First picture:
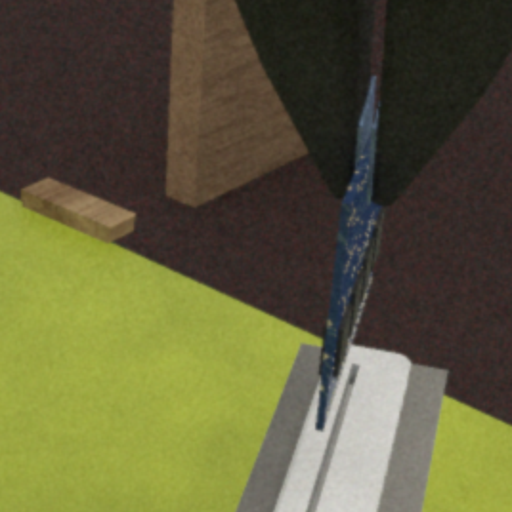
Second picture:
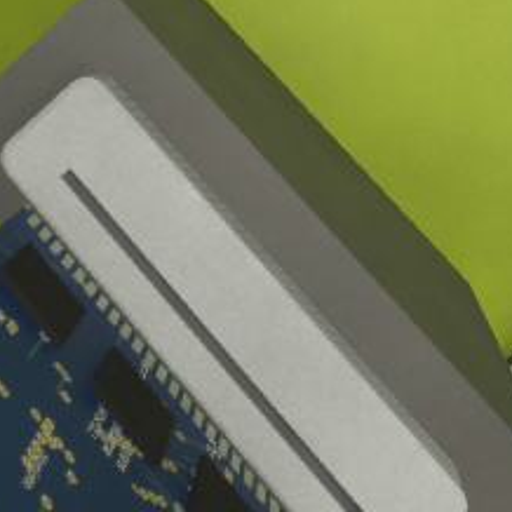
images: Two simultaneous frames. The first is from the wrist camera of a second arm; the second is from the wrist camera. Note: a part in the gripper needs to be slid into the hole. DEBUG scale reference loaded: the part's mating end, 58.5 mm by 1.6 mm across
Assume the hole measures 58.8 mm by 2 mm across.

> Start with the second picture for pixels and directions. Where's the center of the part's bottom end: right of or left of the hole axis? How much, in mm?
0.0 mm
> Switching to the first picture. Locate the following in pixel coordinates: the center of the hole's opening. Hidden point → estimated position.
[334, 436]
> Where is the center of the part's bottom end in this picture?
[345, 350]
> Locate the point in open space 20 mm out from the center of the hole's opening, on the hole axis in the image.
[344, 357]
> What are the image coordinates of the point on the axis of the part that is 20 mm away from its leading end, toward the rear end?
[356, 264]
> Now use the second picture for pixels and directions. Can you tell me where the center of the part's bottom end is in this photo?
[190, 408]
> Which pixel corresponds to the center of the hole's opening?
[209, 341]
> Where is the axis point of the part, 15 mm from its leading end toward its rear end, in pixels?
[172, 469]
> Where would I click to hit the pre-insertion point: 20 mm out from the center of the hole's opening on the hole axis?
[192, 401]
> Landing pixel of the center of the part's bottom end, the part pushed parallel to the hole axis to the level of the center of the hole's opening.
[209, 341]
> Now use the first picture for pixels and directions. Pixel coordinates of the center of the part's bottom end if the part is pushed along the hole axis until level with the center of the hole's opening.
[334, 436]
